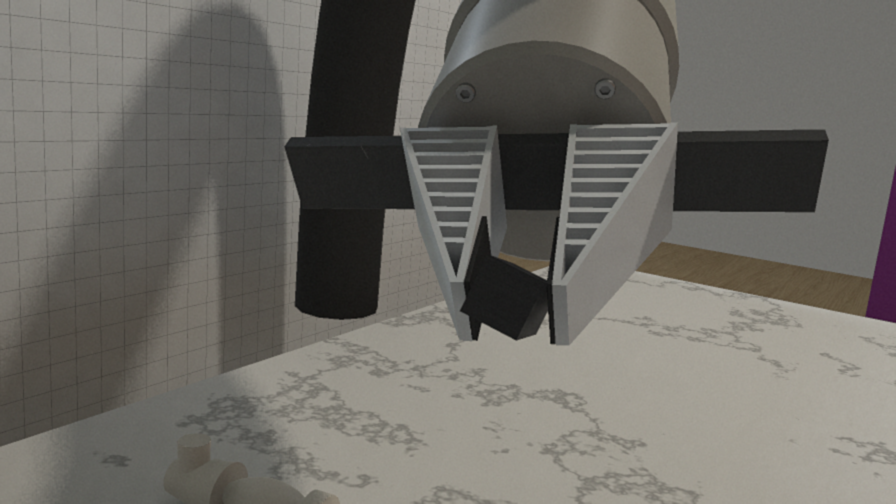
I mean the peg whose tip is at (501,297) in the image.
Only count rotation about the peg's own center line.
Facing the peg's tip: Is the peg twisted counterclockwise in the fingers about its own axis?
no
